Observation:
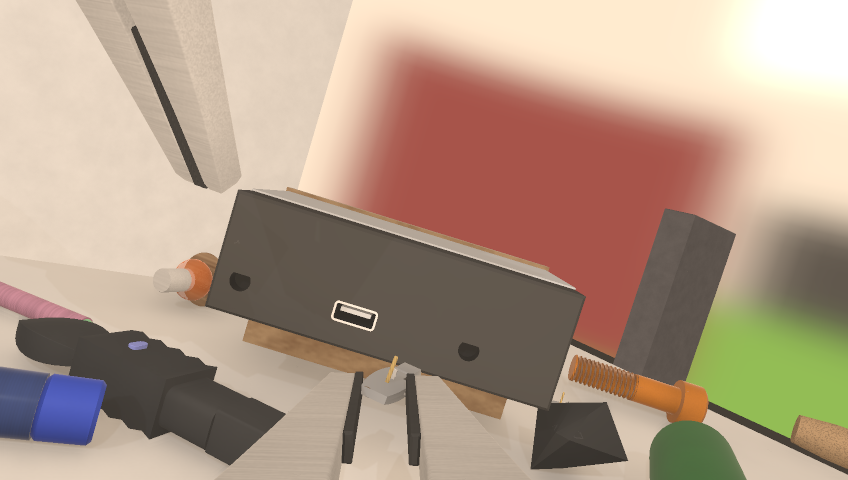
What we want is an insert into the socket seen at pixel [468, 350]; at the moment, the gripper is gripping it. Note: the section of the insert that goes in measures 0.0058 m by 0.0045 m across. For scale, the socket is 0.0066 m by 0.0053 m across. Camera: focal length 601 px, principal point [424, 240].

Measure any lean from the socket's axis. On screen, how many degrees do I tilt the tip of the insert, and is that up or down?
6°, up
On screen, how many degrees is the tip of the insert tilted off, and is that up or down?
6°, down
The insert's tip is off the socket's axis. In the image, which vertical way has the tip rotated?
Down
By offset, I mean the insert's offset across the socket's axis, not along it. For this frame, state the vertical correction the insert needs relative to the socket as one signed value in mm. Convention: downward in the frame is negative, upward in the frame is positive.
-1 mm
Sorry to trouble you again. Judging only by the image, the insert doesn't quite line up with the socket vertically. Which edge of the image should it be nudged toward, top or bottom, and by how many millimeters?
Bottom, 1 mm
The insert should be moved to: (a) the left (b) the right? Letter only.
b
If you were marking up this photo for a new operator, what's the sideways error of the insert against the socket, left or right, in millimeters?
Left, 17 mm
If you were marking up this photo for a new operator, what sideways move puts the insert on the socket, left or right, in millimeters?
Right, 17 mm
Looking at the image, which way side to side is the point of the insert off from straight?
Right
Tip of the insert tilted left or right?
Right
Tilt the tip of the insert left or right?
Left
